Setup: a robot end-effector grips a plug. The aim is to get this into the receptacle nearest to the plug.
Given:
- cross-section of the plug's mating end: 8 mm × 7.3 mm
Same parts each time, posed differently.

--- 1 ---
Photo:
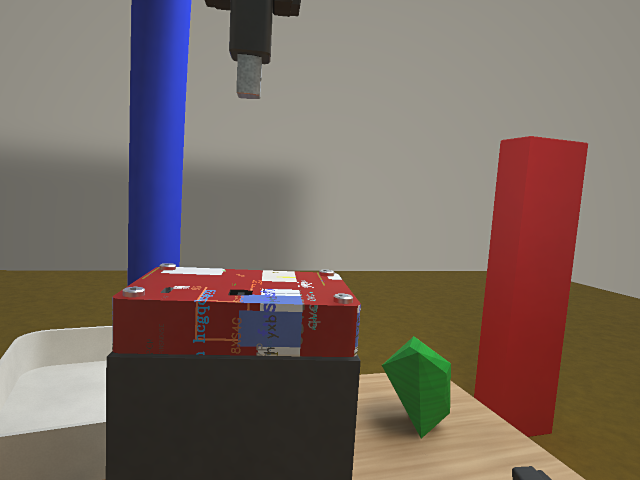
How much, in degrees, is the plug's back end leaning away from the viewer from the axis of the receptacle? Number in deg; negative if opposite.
0
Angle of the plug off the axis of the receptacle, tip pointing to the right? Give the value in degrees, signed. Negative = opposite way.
0
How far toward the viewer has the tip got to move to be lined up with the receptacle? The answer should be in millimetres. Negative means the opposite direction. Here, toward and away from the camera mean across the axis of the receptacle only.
0.0
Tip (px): (248, 96)

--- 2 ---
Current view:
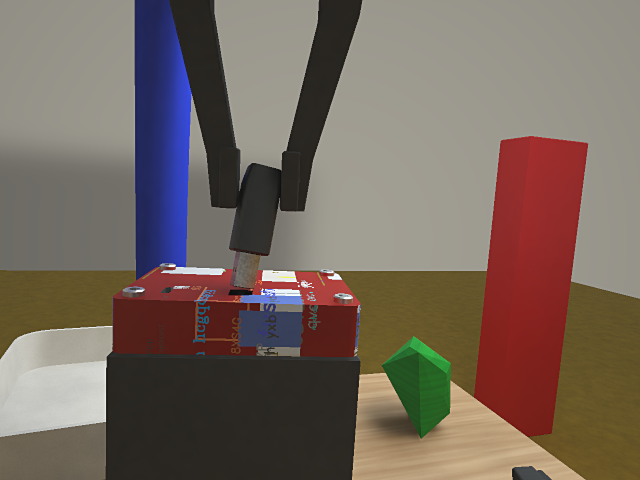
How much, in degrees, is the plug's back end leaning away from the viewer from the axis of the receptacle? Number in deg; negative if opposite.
10
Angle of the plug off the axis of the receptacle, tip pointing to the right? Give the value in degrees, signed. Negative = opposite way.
-8
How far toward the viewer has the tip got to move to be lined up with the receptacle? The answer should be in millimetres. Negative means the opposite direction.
2.4
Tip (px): (242, 287)
